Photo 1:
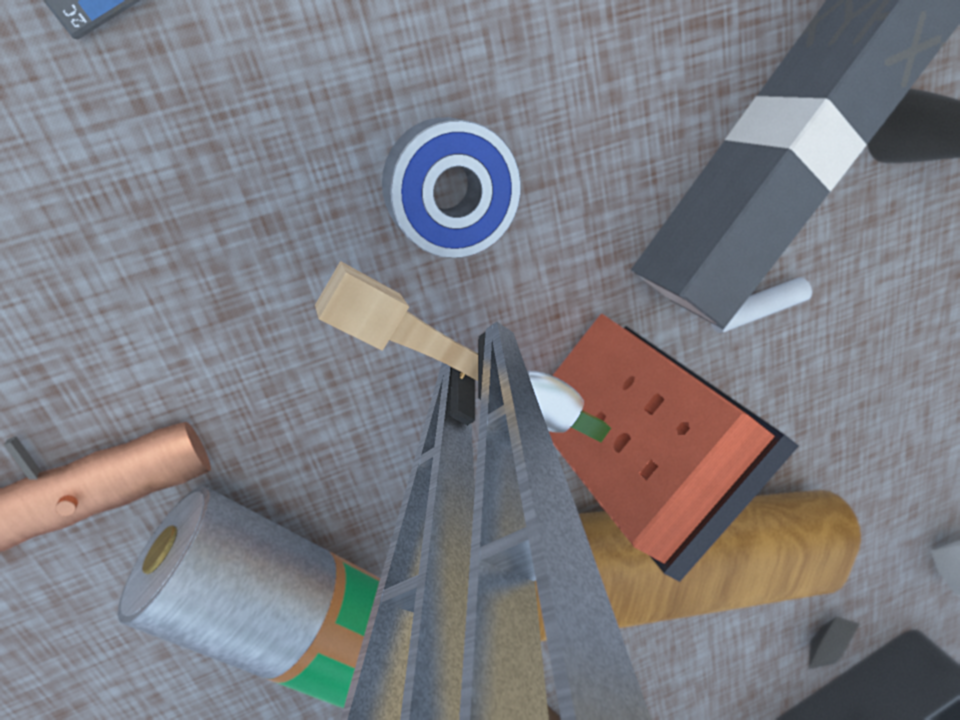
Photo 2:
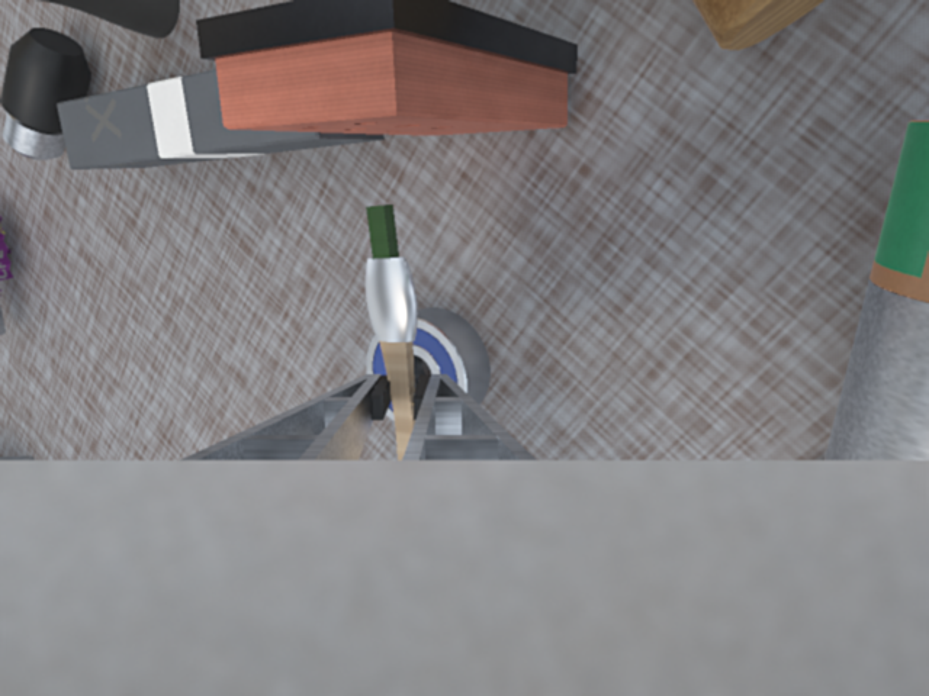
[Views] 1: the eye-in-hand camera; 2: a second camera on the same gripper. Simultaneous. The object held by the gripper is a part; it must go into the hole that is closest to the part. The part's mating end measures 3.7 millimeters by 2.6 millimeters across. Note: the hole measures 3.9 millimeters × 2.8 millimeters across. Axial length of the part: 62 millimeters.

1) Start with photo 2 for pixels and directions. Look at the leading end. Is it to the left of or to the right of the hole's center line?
right
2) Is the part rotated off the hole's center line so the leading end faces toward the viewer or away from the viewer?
away
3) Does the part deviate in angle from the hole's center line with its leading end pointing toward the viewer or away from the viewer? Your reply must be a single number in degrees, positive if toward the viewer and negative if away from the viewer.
-3
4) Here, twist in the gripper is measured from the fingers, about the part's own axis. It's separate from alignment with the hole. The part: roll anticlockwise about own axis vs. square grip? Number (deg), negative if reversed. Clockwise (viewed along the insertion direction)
+32
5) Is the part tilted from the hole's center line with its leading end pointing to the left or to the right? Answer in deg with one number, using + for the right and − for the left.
-3
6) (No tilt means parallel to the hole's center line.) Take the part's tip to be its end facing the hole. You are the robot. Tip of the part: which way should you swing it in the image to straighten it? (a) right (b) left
a
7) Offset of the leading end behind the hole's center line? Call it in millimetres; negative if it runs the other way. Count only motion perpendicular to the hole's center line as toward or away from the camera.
+3
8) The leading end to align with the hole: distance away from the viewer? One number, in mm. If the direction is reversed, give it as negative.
-3
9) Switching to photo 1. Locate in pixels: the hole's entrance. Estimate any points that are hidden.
(648, 469)
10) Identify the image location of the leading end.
(603, 432)
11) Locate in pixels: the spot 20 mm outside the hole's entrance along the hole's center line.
(584, 429)
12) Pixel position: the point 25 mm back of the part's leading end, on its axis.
(509, 383)
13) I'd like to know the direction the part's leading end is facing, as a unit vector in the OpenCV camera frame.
[0.79, 0.42, 0.45]
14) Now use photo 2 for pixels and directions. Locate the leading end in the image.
(379, 205)
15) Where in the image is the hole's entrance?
(365, 123)
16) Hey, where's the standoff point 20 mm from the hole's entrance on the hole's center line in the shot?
(374, 251)
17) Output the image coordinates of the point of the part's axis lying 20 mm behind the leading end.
(394, 323)
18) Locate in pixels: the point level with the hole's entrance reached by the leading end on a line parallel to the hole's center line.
(374, 124)
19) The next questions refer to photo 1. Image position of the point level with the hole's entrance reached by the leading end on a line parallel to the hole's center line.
(642, 457)
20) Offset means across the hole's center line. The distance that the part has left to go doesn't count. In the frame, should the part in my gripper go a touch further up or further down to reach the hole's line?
down
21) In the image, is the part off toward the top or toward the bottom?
Top
